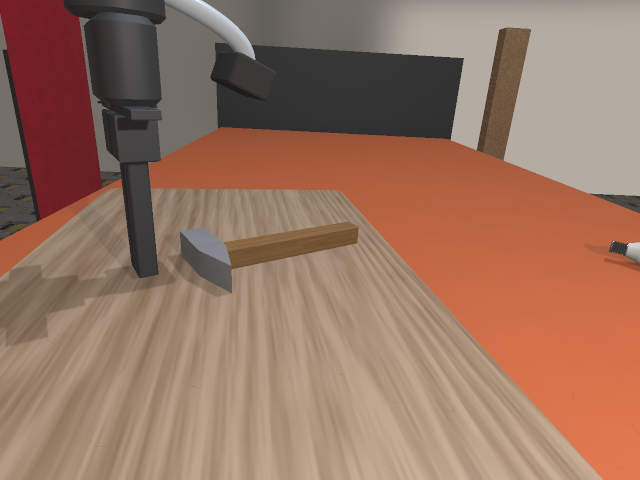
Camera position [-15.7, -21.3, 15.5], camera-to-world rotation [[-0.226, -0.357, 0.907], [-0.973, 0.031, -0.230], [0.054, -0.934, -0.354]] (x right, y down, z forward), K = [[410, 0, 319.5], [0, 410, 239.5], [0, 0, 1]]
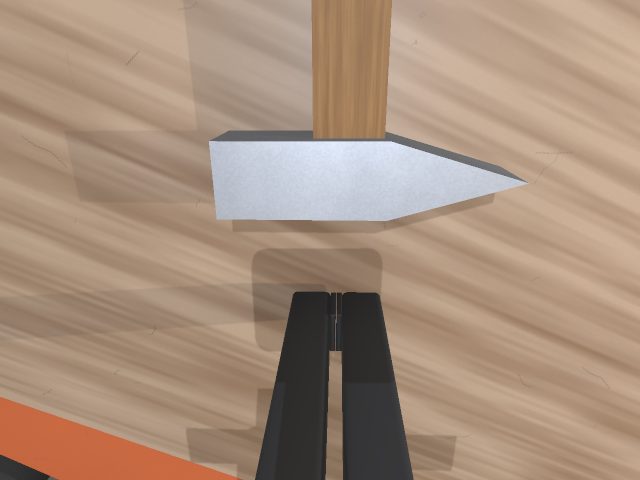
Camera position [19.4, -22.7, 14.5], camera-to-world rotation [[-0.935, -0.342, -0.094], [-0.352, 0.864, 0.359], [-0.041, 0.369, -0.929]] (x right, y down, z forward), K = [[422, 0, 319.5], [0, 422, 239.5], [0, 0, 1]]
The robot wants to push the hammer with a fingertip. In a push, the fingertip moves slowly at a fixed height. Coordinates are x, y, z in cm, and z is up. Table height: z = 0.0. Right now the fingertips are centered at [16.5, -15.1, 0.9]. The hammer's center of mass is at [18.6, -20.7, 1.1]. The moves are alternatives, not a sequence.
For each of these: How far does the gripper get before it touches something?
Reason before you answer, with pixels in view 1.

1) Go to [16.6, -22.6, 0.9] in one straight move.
Path of the gripper's tip: [144, 268] to [239, 264]
Height above the table: 0.9 cm to 0.9 cm
After 3.4 cm, a finger hits the hammer at [197, 249].
Answer: About 3.4 cm

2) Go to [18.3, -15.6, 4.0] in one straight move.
Path of the gripper's tip: [144, 268] to [150, 225]
Height above the table: 0.9 cm to 4.0 cm
Nothing is in the way.
Answer: All the way

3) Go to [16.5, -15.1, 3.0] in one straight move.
Path of the gripper's tip: [144, 268] to [142, 245]
Height above the table: 0.9 cm to 3.0 cm
Nothing is in the way.
Answer: All the way
